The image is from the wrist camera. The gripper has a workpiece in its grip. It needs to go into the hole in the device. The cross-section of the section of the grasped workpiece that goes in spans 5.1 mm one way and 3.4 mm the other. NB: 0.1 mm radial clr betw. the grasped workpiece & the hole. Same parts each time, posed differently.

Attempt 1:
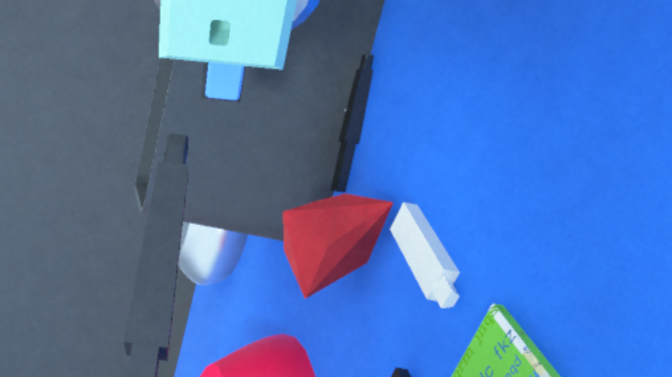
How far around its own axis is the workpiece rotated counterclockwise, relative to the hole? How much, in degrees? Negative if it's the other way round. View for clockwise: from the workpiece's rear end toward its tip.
0

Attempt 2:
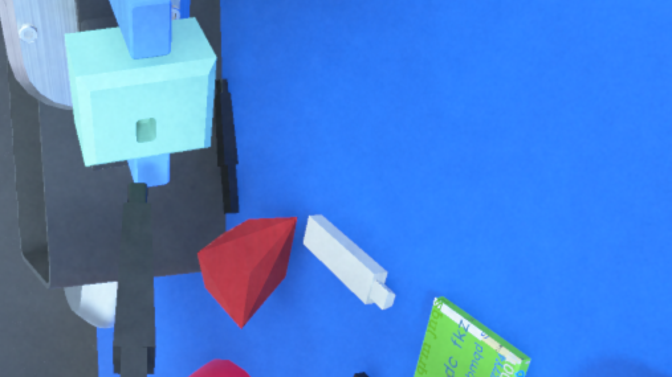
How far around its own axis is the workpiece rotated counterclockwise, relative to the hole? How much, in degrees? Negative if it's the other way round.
-2
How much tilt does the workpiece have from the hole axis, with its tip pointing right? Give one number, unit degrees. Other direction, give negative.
13

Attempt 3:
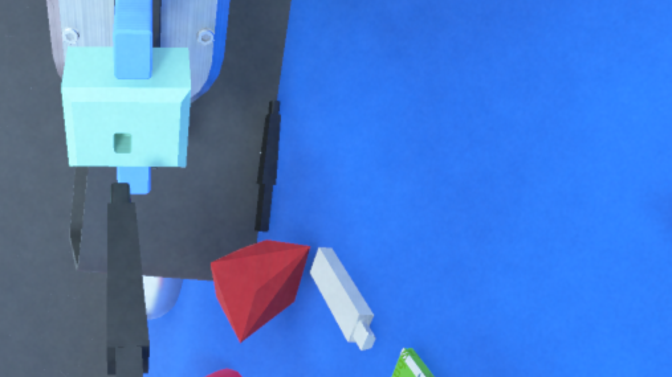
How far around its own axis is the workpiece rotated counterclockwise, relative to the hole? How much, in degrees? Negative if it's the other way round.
-1
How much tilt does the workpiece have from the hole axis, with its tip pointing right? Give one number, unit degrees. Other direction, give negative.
-4

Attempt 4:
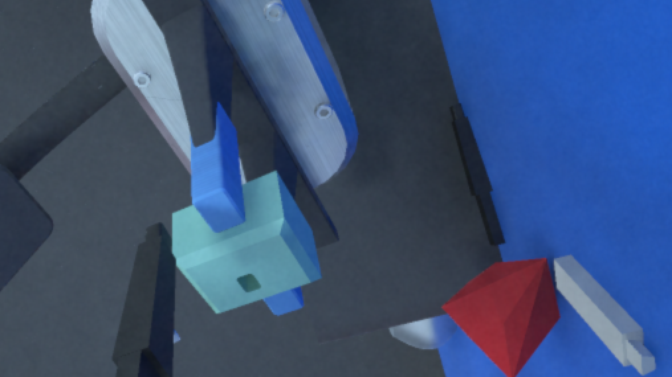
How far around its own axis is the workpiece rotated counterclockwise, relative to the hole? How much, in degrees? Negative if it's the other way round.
-2
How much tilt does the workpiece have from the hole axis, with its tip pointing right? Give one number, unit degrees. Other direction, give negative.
2

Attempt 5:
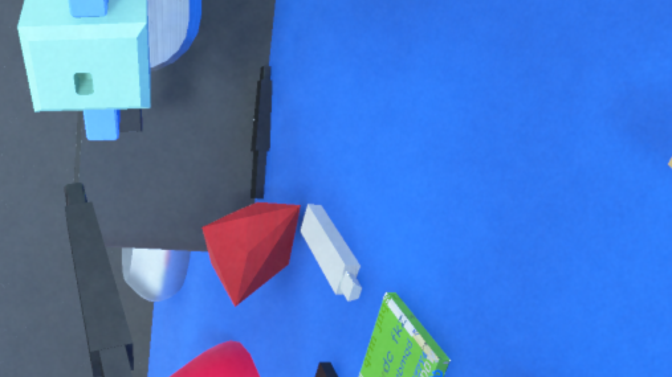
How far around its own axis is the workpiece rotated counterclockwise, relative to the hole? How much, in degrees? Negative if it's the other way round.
-2
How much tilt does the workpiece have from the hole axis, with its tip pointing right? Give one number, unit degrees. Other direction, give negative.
-13
